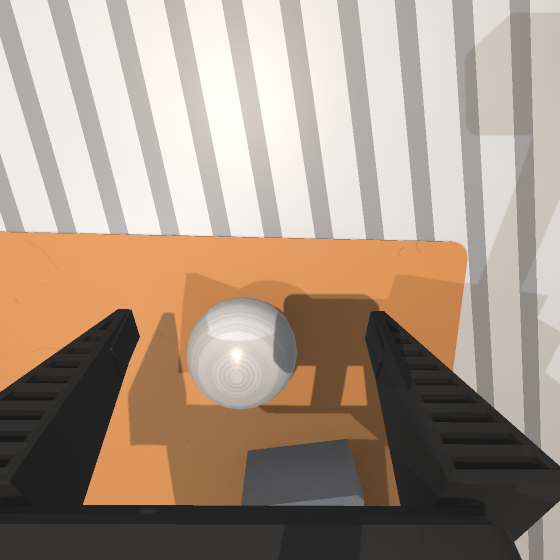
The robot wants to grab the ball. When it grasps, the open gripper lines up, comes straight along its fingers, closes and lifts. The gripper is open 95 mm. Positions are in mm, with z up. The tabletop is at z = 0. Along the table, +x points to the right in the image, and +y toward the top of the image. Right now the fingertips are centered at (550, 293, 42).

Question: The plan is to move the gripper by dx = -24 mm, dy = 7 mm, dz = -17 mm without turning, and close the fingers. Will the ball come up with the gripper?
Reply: No

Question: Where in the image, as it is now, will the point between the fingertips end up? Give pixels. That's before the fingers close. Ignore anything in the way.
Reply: (201, 297)

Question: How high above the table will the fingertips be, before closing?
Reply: 25 mm

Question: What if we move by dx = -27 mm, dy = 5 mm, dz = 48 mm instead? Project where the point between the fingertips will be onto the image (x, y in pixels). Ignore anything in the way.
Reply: (142, 363)

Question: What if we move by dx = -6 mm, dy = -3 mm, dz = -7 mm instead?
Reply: (238, 325)

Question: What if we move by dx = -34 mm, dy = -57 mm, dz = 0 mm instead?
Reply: (177, 446)

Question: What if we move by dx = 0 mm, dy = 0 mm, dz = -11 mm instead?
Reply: (253, 315)

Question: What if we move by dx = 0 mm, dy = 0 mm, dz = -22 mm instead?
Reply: (255, 308)

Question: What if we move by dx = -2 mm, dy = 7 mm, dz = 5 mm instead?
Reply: (245, 310)

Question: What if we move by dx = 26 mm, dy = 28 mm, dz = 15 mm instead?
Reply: (321, 262)
